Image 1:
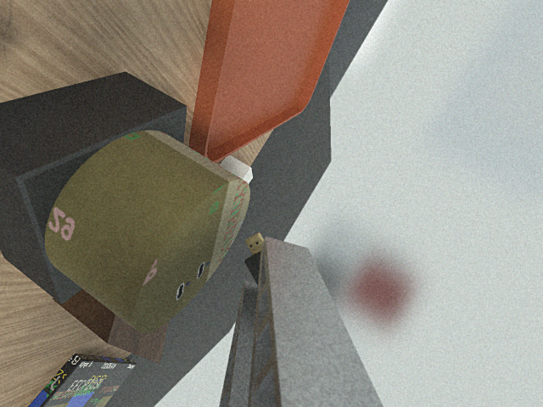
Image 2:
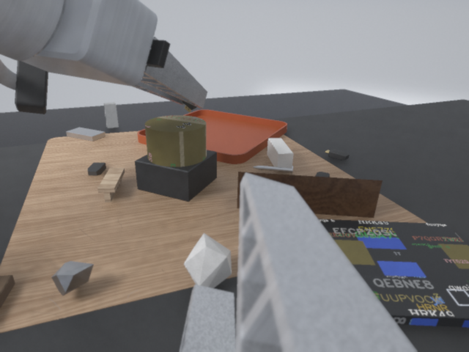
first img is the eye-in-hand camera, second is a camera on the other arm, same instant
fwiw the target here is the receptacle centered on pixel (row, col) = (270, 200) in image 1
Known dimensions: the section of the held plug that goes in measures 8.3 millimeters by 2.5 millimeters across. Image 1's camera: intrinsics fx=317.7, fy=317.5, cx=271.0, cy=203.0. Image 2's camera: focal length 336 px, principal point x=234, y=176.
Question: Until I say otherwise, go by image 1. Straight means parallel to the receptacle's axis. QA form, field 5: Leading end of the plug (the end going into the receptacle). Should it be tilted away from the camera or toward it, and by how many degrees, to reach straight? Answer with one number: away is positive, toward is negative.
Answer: 16°
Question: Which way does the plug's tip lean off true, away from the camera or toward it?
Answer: Toward
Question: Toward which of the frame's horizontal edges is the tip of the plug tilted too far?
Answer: Toward the top edge
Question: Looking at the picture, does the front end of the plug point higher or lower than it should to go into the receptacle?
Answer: higher
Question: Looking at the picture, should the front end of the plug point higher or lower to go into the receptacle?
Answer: lower
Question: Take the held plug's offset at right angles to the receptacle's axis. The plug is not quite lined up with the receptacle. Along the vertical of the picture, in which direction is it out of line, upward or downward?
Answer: Upward
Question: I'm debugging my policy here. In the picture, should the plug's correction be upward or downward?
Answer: Downward
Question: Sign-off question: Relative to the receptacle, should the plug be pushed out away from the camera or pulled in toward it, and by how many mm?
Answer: In toward the camera, 2.5 mm
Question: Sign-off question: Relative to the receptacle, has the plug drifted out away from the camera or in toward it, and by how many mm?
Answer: Out away from the camera, 2.5 mm
